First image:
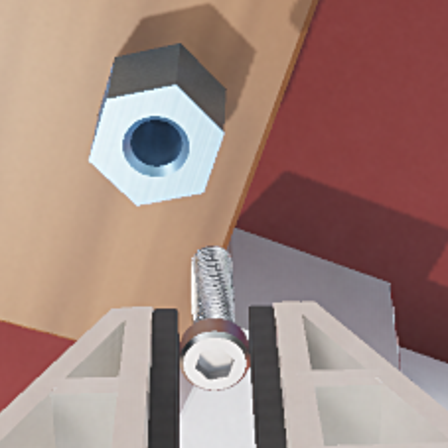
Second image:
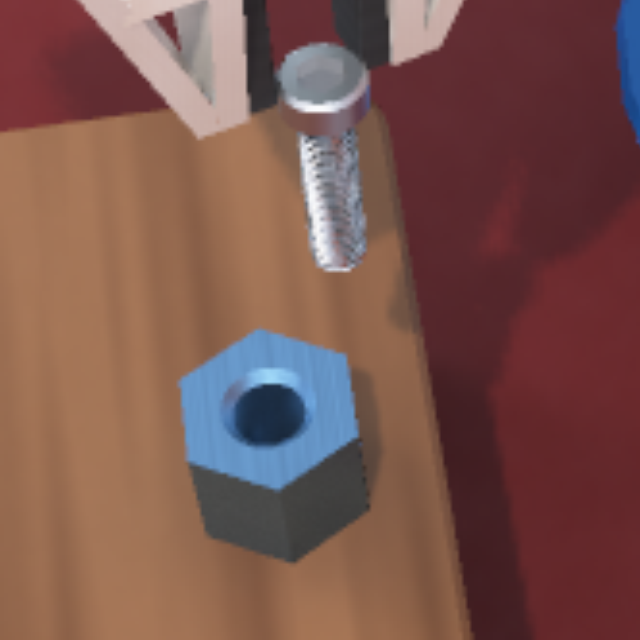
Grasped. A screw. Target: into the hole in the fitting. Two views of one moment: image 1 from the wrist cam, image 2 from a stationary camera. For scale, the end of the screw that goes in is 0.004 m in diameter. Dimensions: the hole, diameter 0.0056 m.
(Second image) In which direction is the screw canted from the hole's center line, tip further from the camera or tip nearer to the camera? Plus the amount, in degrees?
Nearer, 3°
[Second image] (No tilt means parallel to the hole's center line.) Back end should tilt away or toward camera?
toward
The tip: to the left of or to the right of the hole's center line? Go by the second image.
Right
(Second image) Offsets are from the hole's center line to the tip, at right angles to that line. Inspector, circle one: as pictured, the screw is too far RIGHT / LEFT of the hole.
Right
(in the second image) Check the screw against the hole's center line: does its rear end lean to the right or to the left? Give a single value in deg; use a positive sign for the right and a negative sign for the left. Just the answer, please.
2
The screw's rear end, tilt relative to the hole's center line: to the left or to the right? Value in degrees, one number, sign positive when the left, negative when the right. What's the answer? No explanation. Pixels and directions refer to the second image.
-2
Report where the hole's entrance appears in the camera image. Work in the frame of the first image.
[155, 147]
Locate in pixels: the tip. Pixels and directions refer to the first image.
[211, 262]
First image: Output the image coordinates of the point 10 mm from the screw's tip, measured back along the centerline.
[213, 314]
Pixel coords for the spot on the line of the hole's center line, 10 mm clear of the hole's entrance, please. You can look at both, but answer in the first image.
[150, 191]
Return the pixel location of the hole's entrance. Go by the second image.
[268, 407]
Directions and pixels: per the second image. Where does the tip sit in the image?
[338, 251]
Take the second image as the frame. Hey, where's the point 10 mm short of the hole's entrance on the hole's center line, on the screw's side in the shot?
[253, 334]
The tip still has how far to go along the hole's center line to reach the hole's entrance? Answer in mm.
19.5 mm
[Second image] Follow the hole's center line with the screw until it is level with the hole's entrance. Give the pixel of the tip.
[360, 401]
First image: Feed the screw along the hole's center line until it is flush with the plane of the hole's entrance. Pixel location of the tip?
[216, 170]
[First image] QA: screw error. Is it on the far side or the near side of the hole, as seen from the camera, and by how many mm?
Far side, 2.1 mm
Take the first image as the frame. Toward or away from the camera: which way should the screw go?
Toward the camera
